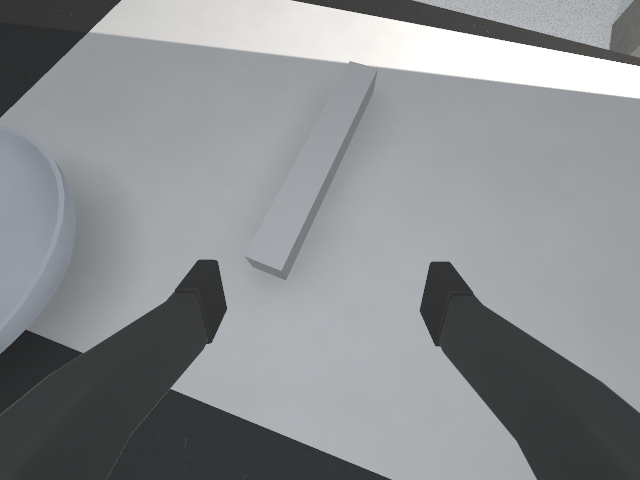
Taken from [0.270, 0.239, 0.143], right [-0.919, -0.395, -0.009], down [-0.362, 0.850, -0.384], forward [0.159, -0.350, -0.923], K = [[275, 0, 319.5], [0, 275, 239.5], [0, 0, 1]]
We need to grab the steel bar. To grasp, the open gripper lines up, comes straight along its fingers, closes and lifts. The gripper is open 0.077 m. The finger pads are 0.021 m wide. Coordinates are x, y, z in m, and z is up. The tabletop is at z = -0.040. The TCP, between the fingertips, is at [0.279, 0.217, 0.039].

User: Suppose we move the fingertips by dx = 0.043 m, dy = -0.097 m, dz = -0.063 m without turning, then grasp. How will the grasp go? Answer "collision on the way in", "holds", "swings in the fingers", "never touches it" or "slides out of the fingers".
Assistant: swings in the fingers

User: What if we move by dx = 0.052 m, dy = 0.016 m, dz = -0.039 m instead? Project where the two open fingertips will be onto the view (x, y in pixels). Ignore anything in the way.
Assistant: [147, 292] and [294, 293]

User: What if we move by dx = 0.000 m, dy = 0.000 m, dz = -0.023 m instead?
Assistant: [240, 297] and [406, 299]

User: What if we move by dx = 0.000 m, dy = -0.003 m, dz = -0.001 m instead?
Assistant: [228, 278] and [425, 280]

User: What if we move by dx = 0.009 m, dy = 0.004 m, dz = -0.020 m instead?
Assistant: [217, 296] and [388, 297]

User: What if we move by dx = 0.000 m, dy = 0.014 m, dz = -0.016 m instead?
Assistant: [218, 325] and [401, 327]

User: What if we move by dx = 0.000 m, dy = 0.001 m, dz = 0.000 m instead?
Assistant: [222, 287] and [423, 289]
